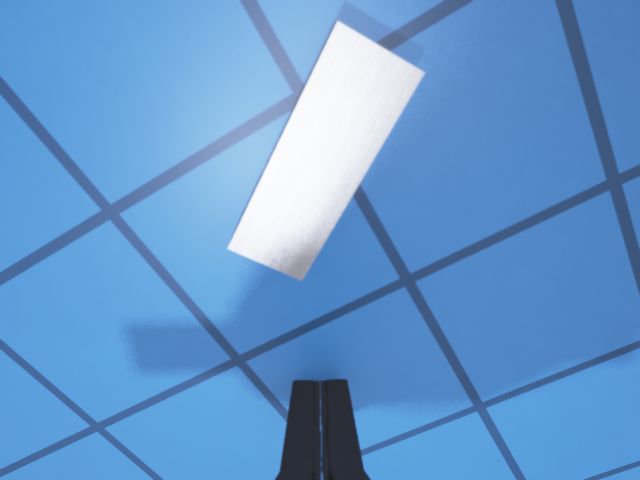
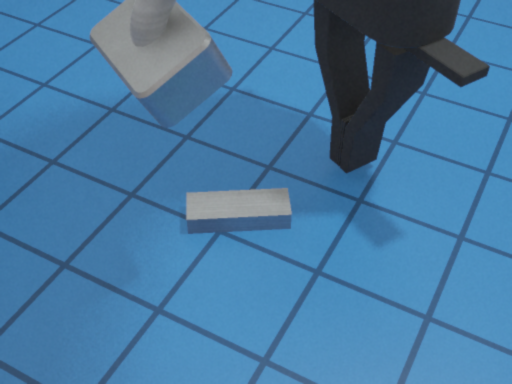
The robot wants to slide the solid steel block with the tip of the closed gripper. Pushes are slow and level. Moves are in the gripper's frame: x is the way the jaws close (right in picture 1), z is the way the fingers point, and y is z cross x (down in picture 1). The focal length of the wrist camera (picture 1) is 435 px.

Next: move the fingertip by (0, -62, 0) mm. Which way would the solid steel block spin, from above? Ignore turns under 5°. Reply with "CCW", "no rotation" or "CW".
CW
